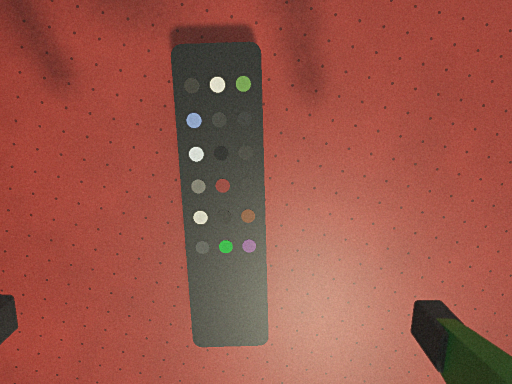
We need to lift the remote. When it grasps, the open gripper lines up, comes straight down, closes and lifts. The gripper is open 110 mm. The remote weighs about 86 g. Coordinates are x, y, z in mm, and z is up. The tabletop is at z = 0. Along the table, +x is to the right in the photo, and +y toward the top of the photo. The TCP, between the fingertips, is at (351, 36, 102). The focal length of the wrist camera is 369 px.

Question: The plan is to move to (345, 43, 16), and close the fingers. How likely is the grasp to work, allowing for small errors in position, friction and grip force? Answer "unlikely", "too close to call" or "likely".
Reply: too close to call

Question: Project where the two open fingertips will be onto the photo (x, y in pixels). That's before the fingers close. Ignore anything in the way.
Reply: (110, 207) and (329, 210)

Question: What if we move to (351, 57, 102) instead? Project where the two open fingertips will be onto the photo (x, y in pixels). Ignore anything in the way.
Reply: (6, 243) and (418, 249)

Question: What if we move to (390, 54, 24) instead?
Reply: (197, 188) and (428, 192)

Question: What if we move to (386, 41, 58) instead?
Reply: (175, 240) and (455, 244)

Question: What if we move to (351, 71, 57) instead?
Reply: (79, 164) and (370, 169)

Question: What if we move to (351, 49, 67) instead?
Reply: (72, 228) and (374, 233)
